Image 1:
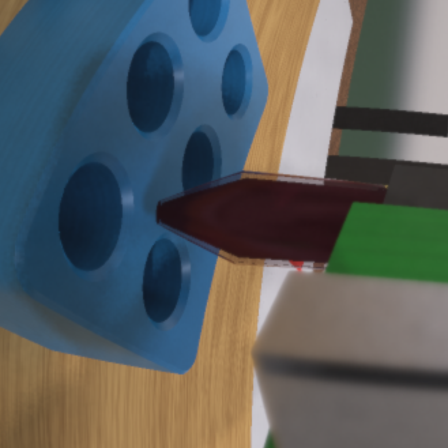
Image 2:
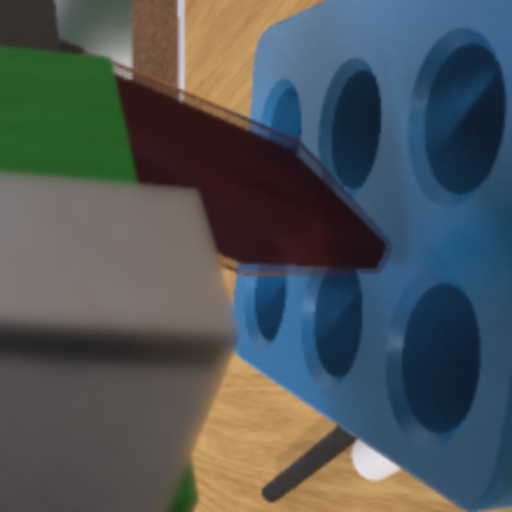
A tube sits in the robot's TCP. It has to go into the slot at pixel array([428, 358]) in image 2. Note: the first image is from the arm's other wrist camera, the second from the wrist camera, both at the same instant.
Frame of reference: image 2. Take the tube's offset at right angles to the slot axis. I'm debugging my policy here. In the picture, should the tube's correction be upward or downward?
Downward
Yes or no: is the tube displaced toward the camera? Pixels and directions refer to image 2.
No
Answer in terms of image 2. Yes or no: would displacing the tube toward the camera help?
Yes
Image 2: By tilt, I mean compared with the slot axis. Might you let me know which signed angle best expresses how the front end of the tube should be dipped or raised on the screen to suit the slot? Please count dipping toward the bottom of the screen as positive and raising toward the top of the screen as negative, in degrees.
-19°
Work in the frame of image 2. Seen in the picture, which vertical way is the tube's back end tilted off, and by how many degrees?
Up, 19°
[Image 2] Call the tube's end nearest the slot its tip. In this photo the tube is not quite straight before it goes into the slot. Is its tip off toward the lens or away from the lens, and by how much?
Toward the lens, 6°
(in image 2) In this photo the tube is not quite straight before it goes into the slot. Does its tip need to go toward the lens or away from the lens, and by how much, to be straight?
Away from the lens, 6°
